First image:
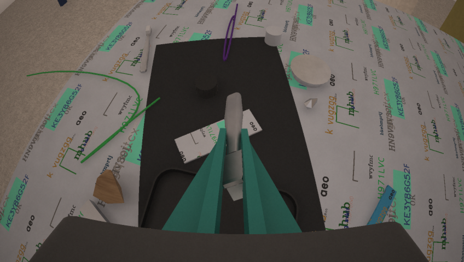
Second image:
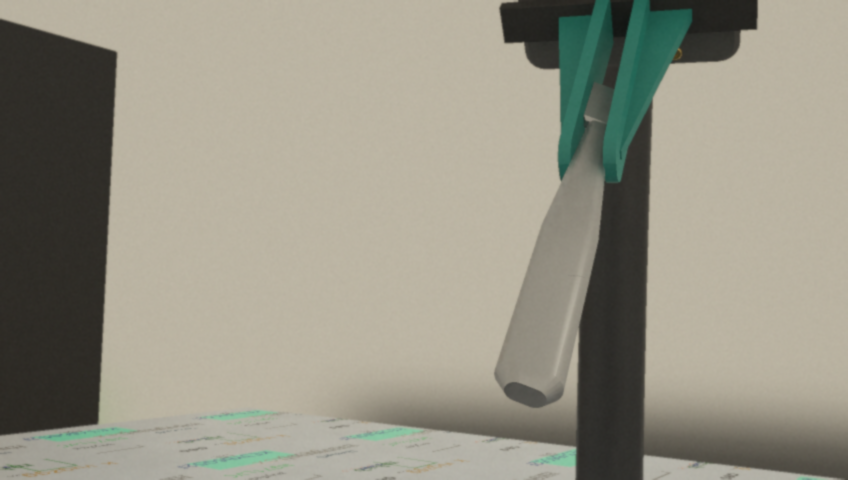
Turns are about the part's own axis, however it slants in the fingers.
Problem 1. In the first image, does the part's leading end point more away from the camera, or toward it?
Away
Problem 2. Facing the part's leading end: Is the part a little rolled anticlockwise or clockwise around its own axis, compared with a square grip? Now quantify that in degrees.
Clockwise, 24°
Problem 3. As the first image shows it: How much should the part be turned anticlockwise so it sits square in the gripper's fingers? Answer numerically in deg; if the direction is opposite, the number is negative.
-24
